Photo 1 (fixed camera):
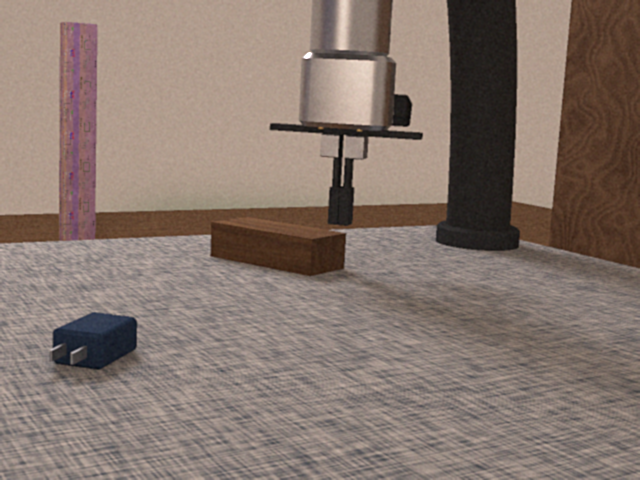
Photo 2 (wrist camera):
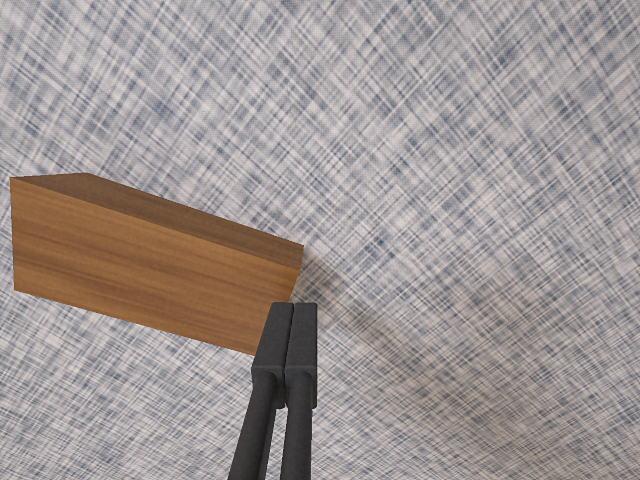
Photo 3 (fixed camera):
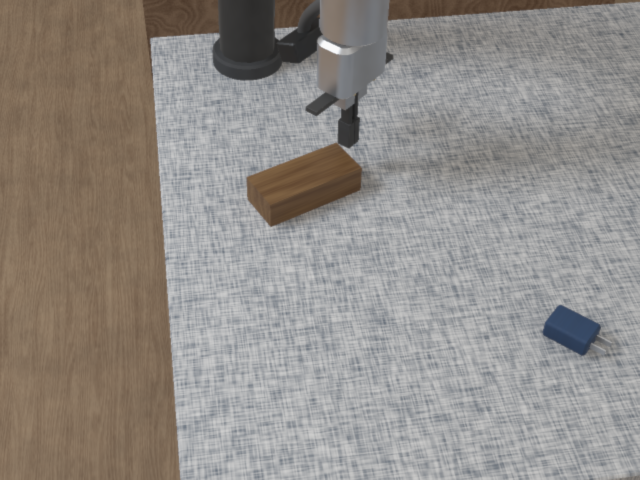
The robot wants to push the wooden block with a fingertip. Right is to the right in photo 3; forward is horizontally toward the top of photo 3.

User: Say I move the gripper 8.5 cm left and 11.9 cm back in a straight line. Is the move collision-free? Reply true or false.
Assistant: true
